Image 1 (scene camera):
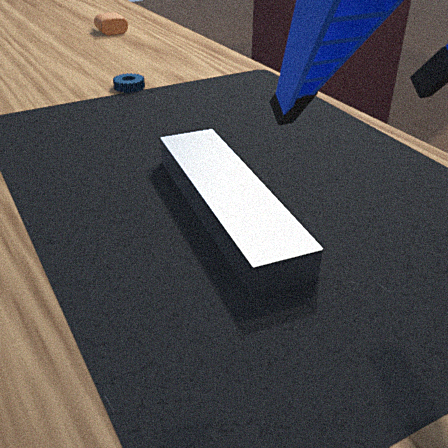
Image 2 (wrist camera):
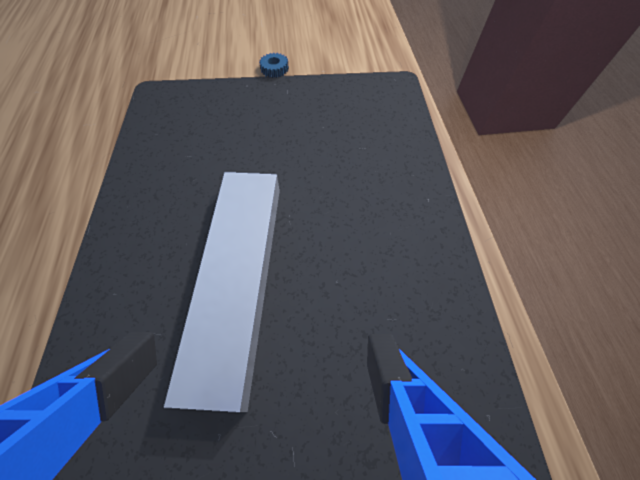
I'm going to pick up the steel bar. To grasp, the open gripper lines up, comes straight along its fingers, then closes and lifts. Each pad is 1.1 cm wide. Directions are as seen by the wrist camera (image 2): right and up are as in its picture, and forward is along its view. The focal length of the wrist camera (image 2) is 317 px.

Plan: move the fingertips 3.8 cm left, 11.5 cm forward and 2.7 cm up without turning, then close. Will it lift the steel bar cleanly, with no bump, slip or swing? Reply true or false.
true
